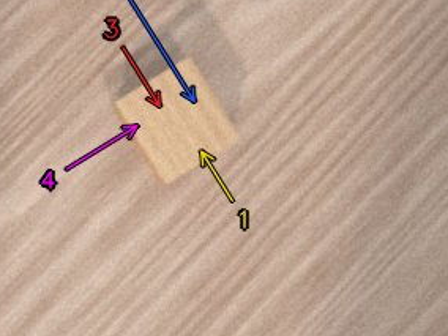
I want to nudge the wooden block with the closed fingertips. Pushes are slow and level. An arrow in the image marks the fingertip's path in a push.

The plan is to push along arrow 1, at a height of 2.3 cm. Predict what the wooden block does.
It slides along with almost no turn.
